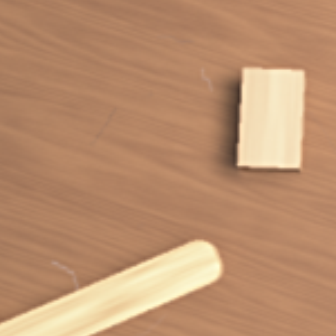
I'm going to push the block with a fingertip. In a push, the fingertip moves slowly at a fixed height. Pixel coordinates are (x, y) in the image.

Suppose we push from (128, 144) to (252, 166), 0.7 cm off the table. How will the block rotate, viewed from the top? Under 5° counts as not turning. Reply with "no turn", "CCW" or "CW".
CCW
